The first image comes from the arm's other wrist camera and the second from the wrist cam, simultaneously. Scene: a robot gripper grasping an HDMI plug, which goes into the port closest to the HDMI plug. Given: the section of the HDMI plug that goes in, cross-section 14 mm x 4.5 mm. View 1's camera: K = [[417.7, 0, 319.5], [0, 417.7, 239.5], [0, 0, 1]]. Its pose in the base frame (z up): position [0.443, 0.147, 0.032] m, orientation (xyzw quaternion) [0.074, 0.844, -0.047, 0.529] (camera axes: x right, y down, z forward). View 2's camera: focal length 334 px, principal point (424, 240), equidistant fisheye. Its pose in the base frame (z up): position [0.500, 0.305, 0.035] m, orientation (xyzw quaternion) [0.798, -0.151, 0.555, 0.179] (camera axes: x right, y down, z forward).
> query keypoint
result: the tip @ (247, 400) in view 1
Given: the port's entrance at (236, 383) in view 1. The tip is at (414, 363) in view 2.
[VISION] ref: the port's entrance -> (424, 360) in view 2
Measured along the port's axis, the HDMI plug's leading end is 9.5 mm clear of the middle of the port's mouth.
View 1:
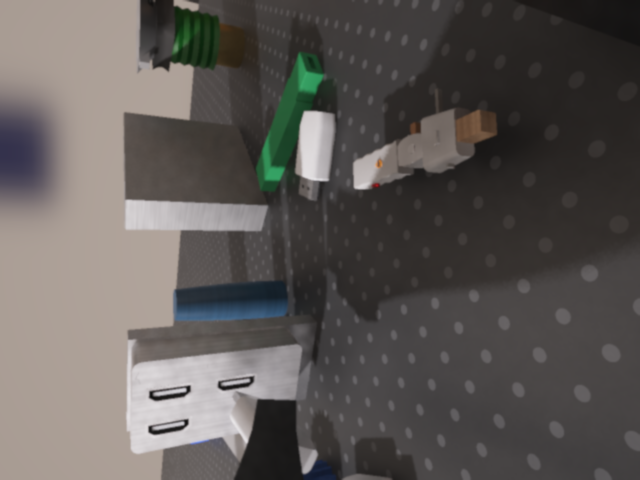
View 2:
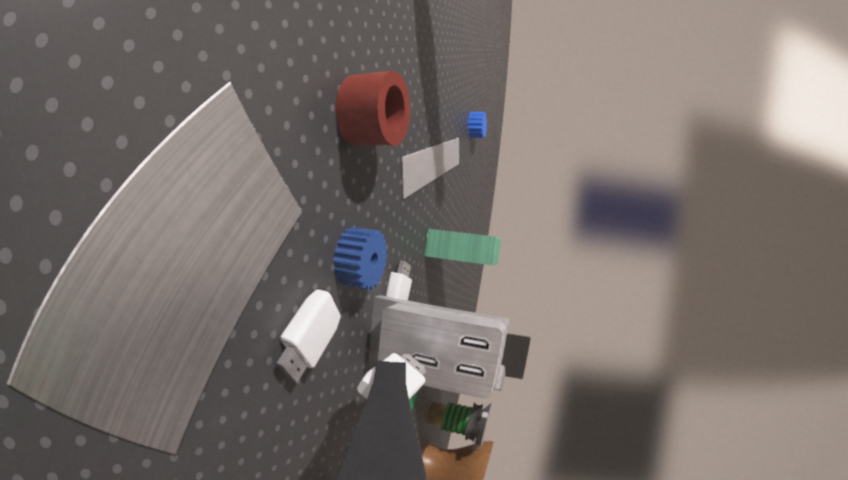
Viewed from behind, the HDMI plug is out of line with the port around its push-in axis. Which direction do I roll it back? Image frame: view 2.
Counterclockwise
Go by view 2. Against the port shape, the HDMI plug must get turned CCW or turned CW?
CCW
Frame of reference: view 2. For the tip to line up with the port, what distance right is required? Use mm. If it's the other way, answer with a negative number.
2
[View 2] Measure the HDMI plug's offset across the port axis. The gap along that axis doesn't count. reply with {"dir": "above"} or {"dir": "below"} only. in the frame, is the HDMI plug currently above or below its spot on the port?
{"dir": "above"}
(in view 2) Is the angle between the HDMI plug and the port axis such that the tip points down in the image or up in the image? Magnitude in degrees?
8° up
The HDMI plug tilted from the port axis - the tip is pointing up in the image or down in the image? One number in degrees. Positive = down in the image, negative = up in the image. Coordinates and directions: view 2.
-8
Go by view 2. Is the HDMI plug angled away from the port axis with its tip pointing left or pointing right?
right
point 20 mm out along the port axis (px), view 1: (250, 417)
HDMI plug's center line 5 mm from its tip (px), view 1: (252, 407)
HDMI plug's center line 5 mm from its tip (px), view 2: (410, 367)
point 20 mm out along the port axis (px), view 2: (410, 373)
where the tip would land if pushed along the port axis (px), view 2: (421, 357)
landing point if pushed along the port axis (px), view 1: (241, 385)
